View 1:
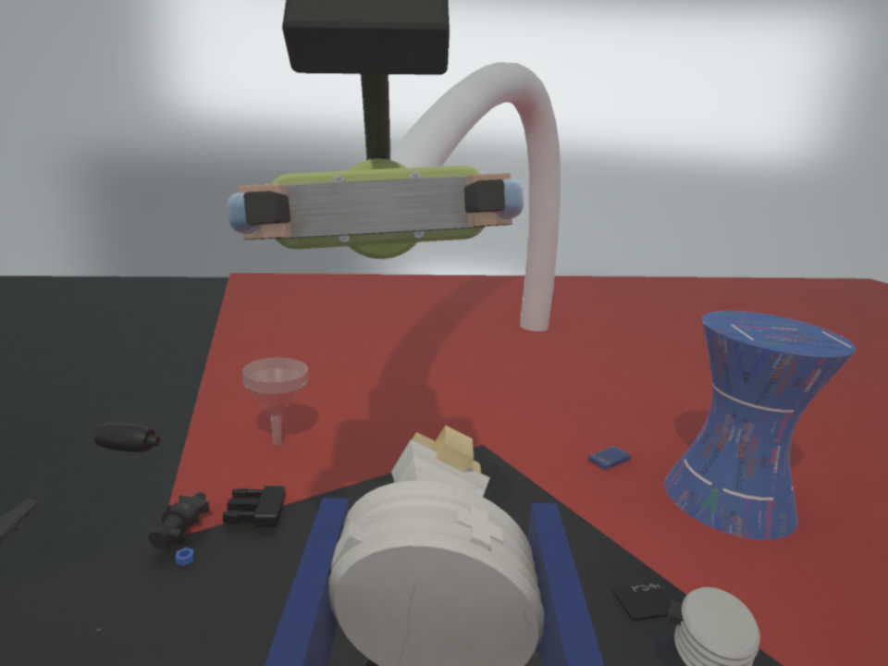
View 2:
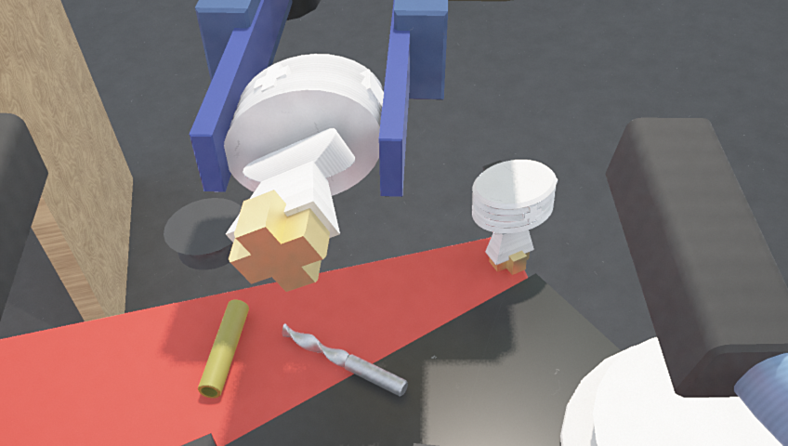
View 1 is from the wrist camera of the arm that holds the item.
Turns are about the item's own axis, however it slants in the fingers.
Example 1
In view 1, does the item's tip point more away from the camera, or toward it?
away

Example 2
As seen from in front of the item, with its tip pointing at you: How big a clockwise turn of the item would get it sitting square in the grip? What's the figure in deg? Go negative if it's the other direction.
28

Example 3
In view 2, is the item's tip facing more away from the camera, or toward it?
toward
